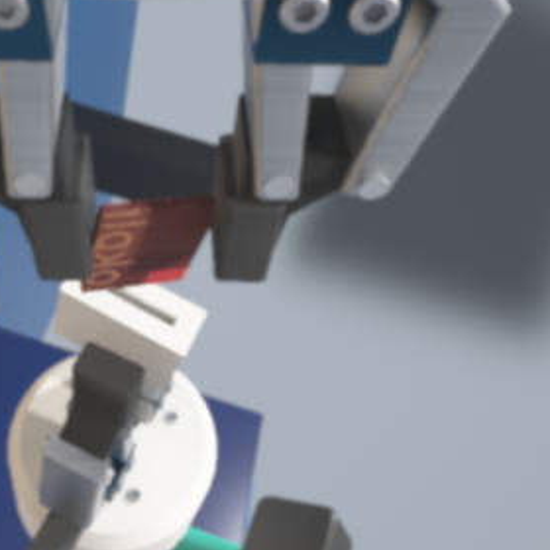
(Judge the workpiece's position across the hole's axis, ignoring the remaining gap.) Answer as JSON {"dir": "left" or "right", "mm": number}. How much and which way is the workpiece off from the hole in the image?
{"dir": "left", "mm": 2}
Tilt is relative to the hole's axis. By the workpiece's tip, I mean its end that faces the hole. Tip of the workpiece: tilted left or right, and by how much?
Left by 2°
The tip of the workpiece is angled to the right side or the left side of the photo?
It is angled to the left side.
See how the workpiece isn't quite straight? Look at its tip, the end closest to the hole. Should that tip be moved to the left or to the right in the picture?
Right
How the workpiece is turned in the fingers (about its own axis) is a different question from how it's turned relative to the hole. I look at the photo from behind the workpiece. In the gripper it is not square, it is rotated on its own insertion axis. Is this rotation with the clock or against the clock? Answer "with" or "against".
against
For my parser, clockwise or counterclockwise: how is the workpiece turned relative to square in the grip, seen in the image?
counterclockwise
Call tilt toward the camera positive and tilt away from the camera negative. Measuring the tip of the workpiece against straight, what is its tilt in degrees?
-5°
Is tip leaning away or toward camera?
away
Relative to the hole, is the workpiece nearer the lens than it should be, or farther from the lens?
Nearer
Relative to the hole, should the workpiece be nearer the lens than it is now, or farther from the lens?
Farther
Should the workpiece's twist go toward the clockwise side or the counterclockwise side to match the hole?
clockwise
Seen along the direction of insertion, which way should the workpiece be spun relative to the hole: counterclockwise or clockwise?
It should be spun clockwise.
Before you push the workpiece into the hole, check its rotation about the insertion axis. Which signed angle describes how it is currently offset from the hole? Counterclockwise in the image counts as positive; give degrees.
+42°
